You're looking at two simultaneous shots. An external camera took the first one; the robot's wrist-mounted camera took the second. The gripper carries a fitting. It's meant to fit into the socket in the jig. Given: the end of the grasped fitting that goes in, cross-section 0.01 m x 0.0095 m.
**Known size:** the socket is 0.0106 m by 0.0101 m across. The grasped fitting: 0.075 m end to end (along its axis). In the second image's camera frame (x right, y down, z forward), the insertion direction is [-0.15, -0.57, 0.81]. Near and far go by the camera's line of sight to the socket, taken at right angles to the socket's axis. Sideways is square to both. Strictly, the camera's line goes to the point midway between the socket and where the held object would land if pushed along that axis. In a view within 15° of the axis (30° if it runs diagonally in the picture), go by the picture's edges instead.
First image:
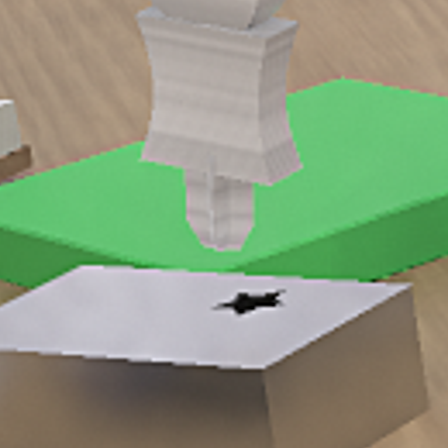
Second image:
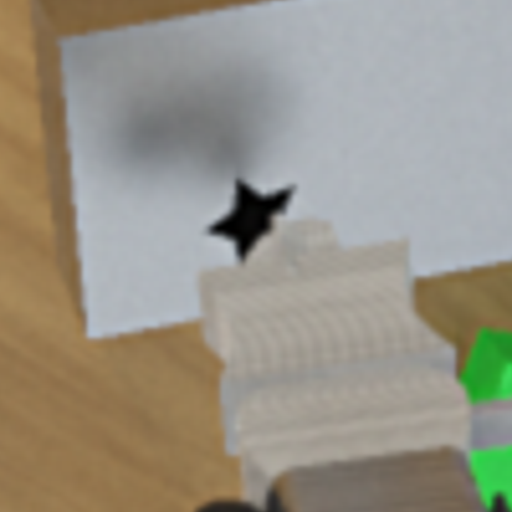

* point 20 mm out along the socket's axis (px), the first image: (229, 170)
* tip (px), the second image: (288, 234)
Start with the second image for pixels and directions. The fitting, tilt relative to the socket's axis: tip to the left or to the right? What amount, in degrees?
8° right
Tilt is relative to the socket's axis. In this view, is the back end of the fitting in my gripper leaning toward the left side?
Yes
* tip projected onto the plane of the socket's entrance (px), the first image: (234, 308)
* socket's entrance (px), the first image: (251, 302)
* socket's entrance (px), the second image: (255, 221)
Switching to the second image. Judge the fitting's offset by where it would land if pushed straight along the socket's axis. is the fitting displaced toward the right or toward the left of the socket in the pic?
toward the right
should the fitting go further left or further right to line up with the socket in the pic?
further left
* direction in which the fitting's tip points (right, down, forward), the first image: [-0.01, 0.89, 0.46]
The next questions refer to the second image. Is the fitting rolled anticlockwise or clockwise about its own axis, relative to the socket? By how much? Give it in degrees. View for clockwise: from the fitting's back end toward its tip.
3° anticlockwise
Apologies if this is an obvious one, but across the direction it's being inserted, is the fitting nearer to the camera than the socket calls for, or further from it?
nearer
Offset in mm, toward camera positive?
2.1 mm
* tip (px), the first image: (223, 245)
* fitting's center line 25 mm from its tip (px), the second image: (323, 353)
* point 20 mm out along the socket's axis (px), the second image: (308, 303)
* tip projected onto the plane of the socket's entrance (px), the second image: (263, 197)
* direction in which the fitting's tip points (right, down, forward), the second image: [0.00, -0.60, 0.80]
